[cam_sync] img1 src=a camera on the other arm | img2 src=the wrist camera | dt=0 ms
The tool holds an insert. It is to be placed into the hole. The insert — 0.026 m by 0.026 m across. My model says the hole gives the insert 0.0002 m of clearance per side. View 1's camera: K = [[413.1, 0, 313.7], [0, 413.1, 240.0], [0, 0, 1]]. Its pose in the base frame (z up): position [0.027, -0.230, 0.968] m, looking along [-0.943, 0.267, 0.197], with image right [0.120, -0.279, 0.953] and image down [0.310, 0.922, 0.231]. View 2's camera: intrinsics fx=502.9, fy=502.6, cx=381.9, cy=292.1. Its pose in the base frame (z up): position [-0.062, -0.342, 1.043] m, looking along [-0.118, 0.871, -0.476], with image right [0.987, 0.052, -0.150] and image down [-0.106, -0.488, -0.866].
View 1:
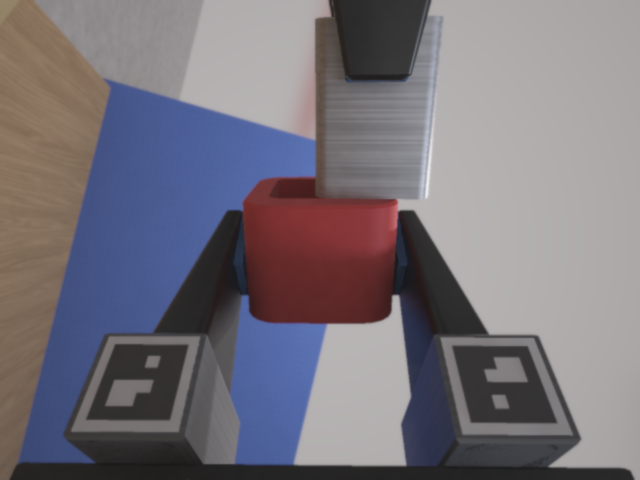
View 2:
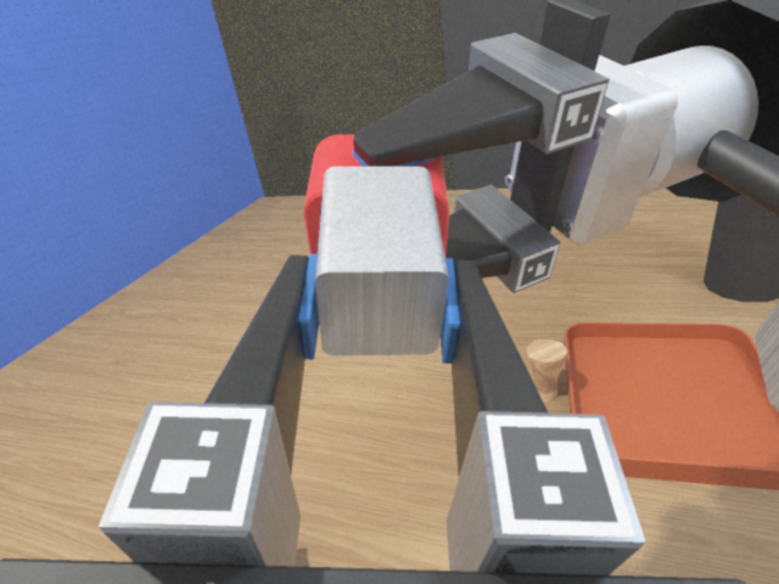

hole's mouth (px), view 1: x=323, y=187
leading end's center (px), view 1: x=368, y=185
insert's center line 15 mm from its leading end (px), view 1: x=370, y=125
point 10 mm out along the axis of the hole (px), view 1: x=323, y=148
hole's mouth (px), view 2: x=371, y=242
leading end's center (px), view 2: x=376, y=210
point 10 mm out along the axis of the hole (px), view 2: x=370, y=267
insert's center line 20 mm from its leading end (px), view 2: x=379, y=262
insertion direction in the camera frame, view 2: [0.01, -0.72, 0.70]
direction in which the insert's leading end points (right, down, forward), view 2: [-0.03, -0.71, 0.70]
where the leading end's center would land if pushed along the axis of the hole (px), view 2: x=376, y=209
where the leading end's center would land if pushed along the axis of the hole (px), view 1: x=368, y=188
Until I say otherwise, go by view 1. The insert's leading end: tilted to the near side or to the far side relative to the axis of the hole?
far side
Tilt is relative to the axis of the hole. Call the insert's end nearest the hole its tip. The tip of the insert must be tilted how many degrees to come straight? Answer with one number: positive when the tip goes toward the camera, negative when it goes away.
+2°
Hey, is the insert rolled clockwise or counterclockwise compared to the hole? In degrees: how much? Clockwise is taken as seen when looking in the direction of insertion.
3° clockwise
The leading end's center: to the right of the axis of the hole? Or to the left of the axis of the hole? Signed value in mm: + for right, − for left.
+11.5
